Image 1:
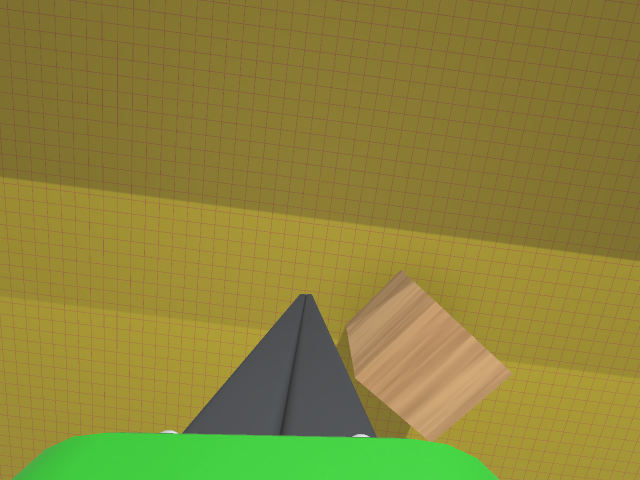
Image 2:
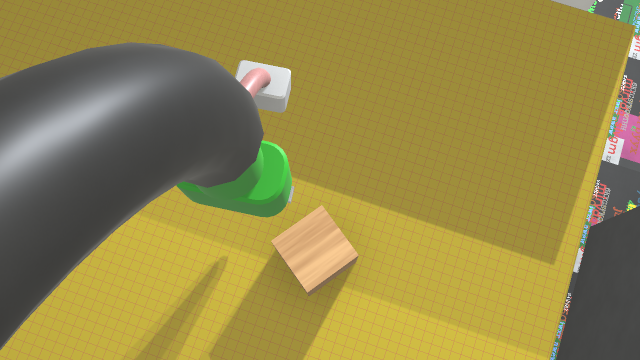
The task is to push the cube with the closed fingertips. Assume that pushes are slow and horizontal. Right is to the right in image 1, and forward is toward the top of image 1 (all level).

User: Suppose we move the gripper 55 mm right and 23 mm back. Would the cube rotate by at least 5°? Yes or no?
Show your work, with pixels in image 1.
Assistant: The push goes from (306, 299) to (394, 336).
In image 1, it goes mostly right.
The center of mass is at (414, 344).
The push's line passes through the center of mass.
Pushing right, through the center of mass, slides it with almost no turn.
Answer: No
